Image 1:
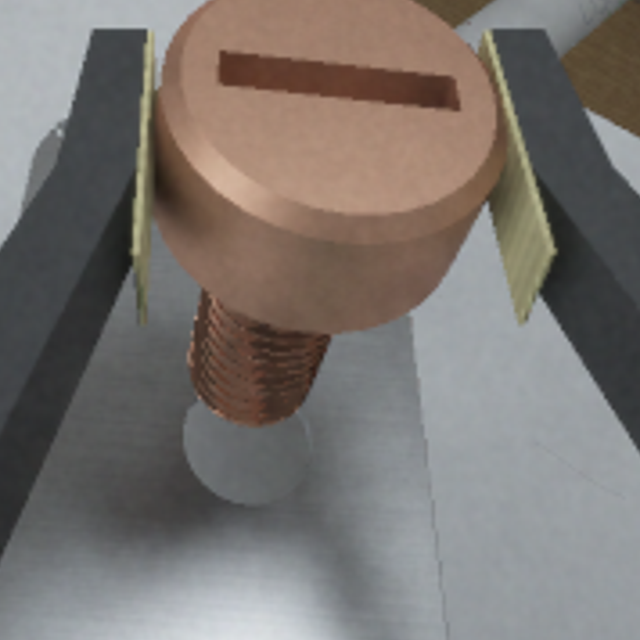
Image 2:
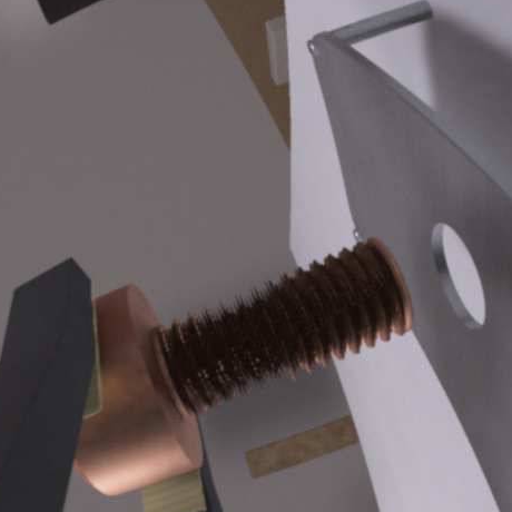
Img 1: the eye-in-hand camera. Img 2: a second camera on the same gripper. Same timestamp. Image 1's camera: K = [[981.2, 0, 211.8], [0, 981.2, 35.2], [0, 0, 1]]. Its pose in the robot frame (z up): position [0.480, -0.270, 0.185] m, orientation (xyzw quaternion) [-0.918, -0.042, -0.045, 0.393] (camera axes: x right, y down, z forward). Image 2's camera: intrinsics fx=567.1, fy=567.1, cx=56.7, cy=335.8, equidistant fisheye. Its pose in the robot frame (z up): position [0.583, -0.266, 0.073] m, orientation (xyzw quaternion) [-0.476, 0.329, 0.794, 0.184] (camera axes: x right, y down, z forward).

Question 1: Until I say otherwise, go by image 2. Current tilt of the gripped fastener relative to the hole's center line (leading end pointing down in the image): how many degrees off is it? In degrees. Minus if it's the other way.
-1
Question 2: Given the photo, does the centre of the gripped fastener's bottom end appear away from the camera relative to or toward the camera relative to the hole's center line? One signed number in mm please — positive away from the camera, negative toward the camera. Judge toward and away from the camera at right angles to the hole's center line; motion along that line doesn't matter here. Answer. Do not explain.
4.7
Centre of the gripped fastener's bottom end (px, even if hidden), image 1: [250, 367]
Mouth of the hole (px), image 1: [247, 437]
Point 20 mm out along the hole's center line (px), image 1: [267, 377]
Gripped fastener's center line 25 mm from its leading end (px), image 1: [276, 283]
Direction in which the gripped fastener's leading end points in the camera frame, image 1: [-0.11, 0.70, 0.71]
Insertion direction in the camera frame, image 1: [-0.11, 0.72, 0.69]
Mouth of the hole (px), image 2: [457, 277]
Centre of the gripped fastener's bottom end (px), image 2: [392, 283]
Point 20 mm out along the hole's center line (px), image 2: [364, 315]
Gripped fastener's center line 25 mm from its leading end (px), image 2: [275, 332]
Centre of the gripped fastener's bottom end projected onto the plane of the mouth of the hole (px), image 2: [443, 262]
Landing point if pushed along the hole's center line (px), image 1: [240, 402]
